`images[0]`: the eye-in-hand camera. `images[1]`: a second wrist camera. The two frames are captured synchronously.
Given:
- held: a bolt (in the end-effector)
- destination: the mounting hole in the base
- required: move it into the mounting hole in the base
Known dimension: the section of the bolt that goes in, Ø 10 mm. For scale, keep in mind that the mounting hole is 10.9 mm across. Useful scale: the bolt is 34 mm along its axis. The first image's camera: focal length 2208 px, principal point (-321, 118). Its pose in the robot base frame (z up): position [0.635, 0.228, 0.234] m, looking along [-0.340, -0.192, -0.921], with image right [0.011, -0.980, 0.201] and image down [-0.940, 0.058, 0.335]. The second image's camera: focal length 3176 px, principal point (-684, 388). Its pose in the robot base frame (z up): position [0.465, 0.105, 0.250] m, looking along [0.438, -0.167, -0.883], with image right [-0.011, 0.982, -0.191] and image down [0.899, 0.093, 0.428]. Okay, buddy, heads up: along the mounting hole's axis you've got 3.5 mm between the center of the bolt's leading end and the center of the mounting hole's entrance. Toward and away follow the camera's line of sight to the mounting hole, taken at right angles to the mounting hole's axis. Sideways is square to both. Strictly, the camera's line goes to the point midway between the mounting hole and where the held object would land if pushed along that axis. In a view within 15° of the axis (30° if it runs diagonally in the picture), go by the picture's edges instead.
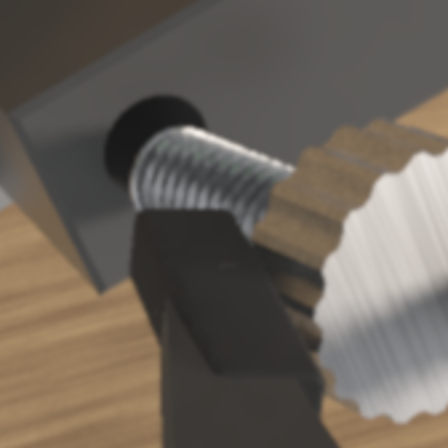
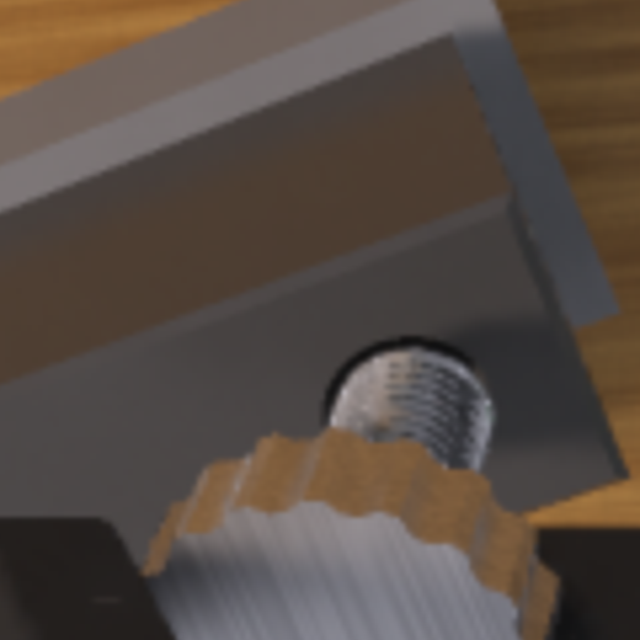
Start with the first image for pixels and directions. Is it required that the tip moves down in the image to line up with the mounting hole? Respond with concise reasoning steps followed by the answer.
Tip at (169, 174), mounting hole at (156, 147)
Gap along the axis ≈ 3.5 mm
Pushed straight in, it lands at (154, 161)
Its miss has a component of 11.9 px down in the image
Scale that way ≈ 10.38 px/mm
Offset = 11.9 / 10.38 = 1.1 mm
Answer: No
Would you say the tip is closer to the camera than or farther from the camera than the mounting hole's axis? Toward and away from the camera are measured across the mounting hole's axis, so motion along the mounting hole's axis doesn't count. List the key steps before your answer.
The first image: tip at (169, 174), mounting hole at (156, 147)
The second image: tip at (416, 412), mounting hole at (406, 409)
Let g be the gap along the axis, d the offset away from the first image's camera, and s the offset downward in the first image
s ≈ 1.2 mm
In the first image it looks 2.7 mm out along the axis: 0.52 g + 0.85 d = 2.7
In the second image it looks 0.3 mm out along the axis: 0.45 g - 0.79 d - 0.41 s = 0.3
Solving: g = 3.5 mm, d = 1.0 mm
Answer: Farther
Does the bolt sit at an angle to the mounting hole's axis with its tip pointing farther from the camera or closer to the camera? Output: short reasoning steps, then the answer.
Tip at (169, 174)
30 mm back along its center line: (393, 270)
If it were straight, that would be at (315, 304)
The difference has a component of 41.3 px farther from the camera
At about 9.86 px/mm, that's 41.3 / 9.86 = 4.2 mm
Its tail end leans asin(4.2 / 30) = 8° that way, so its tip points closer to the camera
Answer: Closer
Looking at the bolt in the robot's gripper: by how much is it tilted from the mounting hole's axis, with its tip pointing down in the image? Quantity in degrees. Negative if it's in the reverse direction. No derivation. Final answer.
12
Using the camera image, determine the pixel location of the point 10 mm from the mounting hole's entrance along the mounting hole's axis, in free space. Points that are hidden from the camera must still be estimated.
(199, 184)
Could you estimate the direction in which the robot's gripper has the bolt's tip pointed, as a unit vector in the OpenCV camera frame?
[-0.43, -0.25, 0.87]
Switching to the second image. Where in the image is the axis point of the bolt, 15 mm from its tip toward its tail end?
(379, 522)
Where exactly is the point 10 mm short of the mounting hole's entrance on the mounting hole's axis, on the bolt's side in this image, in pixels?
(424, 477)
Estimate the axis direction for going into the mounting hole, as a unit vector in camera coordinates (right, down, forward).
[0.19, -0.43, 0.88]
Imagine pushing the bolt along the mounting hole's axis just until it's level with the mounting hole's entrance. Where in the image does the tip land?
(410, 389)
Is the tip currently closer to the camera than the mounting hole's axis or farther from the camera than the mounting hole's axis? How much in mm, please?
1.4 mm closer
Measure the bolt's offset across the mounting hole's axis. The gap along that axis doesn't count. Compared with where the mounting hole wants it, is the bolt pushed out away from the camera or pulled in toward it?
Pulled in
